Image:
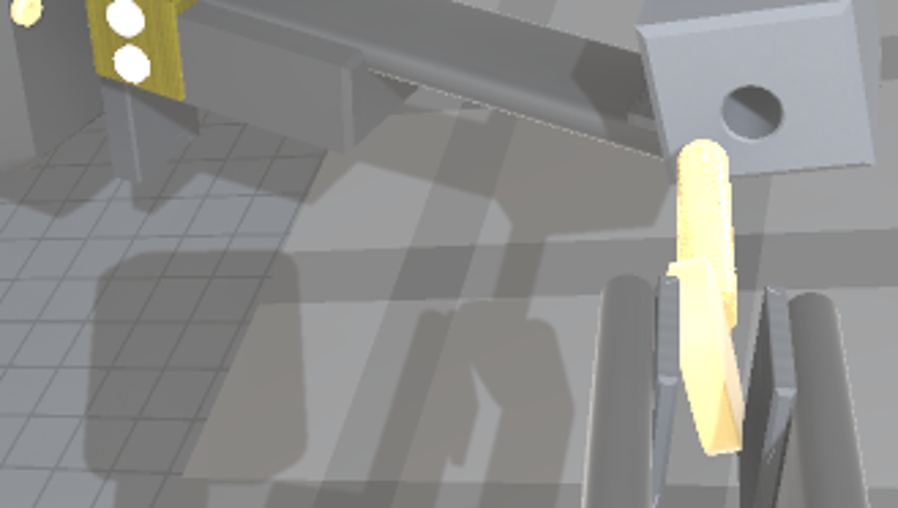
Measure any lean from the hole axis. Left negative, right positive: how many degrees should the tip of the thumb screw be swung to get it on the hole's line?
7°

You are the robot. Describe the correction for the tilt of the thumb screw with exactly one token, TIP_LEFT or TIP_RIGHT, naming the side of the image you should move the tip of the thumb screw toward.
TIP_RIGHT

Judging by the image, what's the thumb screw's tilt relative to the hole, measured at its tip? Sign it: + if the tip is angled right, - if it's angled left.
-7°

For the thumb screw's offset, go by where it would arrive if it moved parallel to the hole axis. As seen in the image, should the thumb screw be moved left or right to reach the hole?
Right

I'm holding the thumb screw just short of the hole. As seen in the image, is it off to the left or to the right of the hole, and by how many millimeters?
To the left, 4.3 mm

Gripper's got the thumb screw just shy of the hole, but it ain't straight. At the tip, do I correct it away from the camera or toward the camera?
Toward

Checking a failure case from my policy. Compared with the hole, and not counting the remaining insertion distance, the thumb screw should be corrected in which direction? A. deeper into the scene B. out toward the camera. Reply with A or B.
B

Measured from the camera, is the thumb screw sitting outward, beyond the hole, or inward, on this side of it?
Outward
